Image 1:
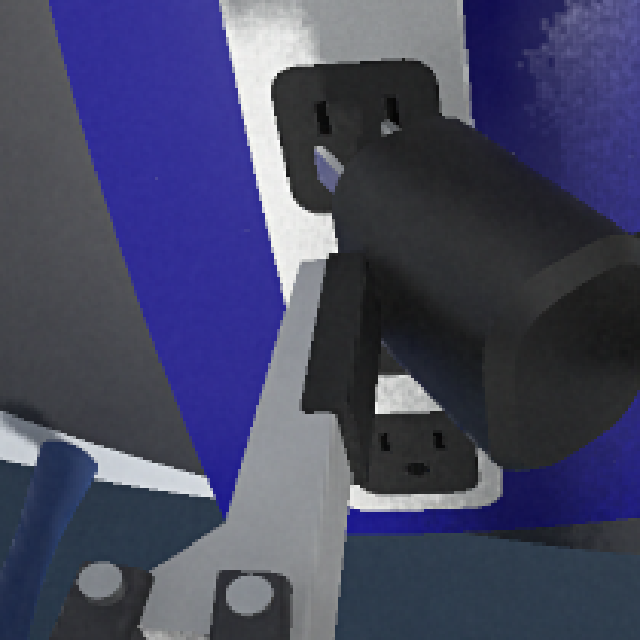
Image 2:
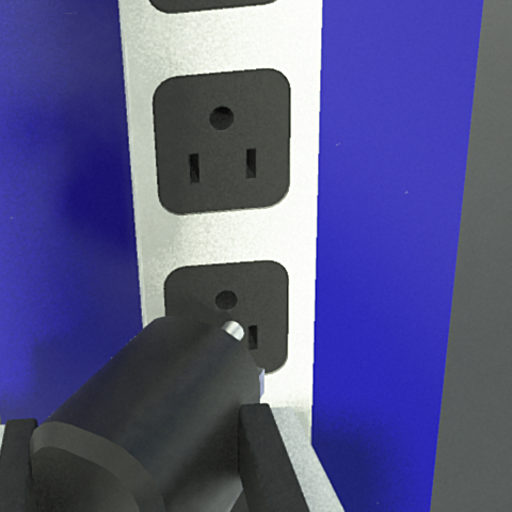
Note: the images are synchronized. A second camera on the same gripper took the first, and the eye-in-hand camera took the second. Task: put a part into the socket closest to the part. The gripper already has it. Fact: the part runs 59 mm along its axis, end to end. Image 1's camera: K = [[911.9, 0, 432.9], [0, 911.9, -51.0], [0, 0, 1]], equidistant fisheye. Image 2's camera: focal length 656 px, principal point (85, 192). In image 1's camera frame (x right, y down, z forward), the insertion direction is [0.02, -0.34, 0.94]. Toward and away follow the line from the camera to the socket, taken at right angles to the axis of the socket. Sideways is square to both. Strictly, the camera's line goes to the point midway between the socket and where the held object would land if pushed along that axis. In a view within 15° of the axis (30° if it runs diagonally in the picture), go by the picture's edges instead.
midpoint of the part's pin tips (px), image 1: (356, 173)
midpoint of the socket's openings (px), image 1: (361, 141)
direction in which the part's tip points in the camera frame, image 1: [-0.54, -0.25, 0.80]
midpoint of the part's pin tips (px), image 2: (234, 352)
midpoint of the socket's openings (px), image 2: (227, 322)
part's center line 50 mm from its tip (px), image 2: (117, 498)
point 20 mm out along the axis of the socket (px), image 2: (244, 370)
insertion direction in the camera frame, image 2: [0.02, -0.34, 0.94]
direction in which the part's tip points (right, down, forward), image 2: [0.57, -0.31, 0.76]
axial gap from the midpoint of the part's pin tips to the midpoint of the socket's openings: 12 mm
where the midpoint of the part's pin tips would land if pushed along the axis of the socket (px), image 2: (225, 325)
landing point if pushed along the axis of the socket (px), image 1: (362, 137)
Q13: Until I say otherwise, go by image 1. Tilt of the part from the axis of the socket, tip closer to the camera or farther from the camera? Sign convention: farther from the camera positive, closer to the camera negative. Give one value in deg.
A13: +9
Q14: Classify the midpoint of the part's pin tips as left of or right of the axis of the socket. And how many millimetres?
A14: 0 mm
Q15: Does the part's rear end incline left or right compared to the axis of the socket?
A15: right
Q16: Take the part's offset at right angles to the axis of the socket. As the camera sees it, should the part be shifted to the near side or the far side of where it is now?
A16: the far side
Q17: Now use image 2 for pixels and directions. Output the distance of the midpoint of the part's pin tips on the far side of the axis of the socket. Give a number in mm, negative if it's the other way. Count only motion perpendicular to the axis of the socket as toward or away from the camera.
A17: +1
